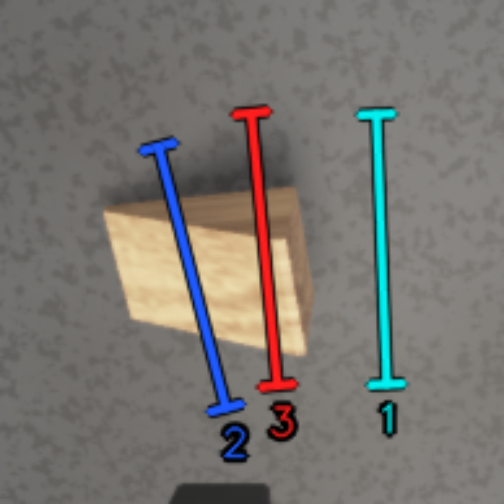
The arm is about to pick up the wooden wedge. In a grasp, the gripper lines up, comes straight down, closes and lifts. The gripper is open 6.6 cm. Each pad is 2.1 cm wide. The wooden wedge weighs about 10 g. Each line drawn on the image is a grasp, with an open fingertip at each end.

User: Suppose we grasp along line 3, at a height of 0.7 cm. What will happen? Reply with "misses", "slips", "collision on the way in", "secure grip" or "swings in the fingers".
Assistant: secure grip
